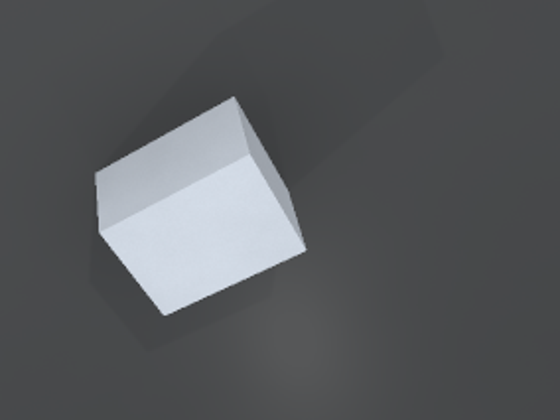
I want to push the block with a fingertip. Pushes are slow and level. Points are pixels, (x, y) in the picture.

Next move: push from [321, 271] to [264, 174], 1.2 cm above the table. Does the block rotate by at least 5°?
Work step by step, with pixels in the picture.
In the picture, it goes mostly up.
The center of mass is at [197, 210]. Projected to the push's height, it's at [196, 203].
The push's line passes right of the center of mass.
Pushing up, right of the center of mass, turns it counterclockwise.
Answer: Yes.
